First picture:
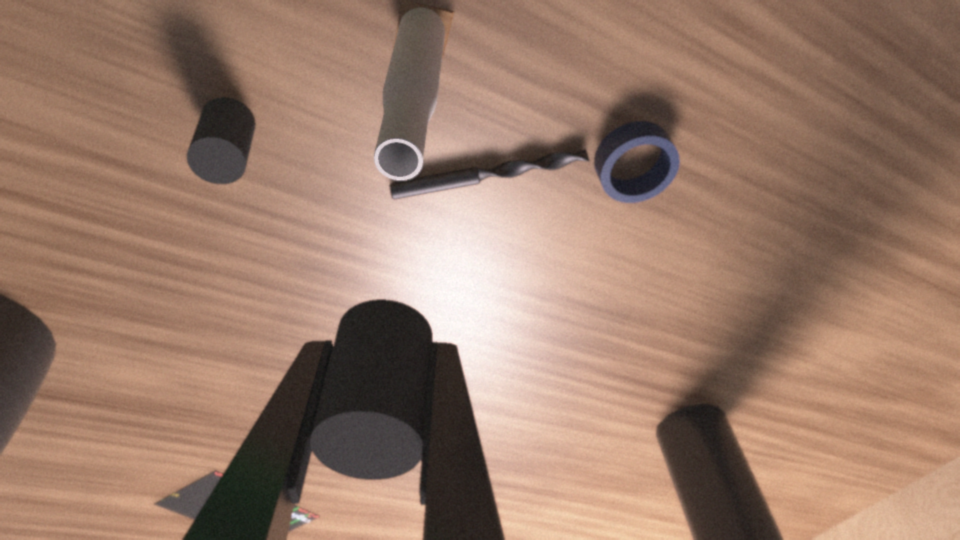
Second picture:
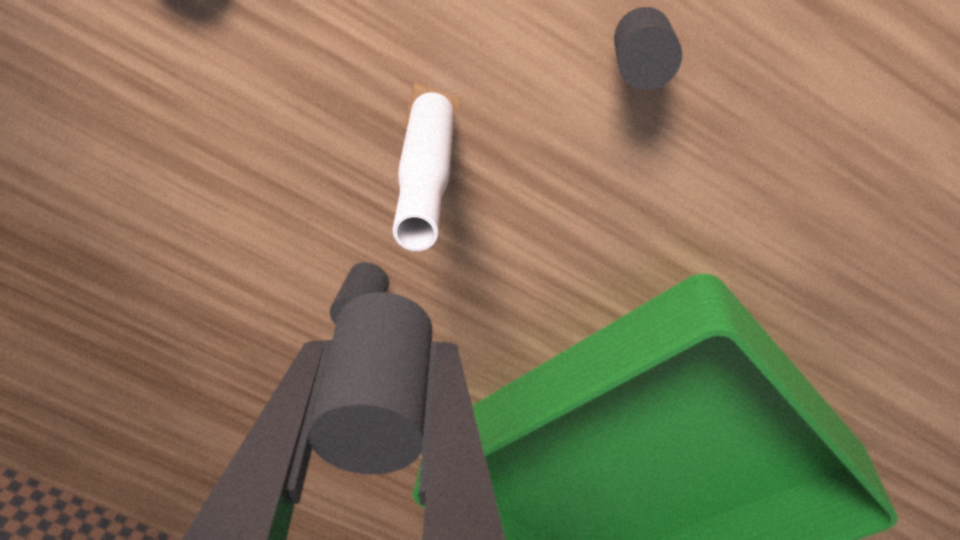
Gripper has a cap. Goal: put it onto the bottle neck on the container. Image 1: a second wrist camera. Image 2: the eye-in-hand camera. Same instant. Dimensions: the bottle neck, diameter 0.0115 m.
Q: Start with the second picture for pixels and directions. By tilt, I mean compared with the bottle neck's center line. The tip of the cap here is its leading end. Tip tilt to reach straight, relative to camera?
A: 3° away from the camera.
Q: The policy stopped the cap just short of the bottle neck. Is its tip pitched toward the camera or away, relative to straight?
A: Its tip is pitched toward the camera.
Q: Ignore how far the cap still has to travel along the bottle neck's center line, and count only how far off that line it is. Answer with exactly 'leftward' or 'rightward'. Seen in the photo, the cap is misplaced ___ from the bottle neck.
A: leftward
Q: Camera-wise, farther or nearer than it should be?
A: Nearer
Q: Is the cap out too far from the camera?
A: No
